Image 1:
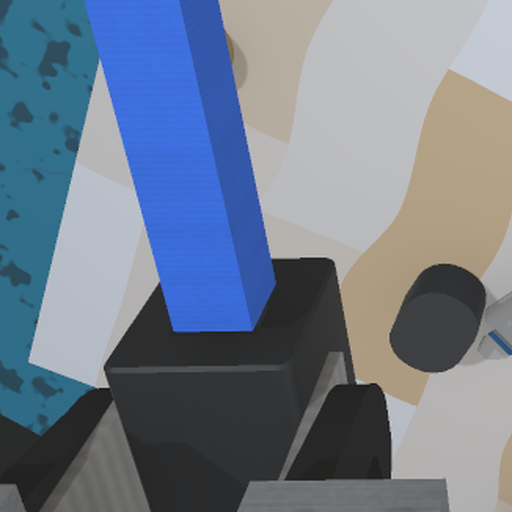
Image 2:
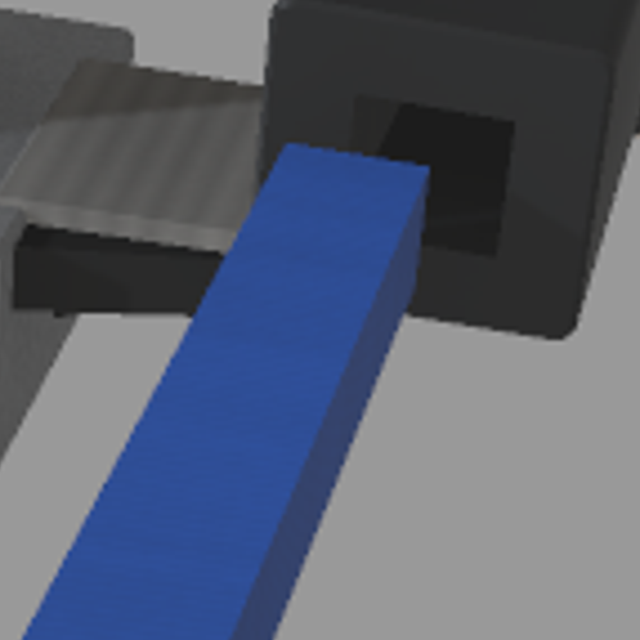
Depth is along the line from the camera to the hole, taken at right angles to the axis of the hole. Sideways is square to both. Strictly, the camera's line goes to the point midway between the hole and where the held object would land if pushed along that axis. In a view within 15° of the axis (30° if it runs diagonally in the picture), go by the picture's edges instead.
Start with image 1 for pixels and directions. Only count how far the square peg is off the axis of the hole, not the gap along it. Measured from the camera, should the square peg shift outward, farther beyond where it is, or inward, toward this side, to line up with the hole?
Outward
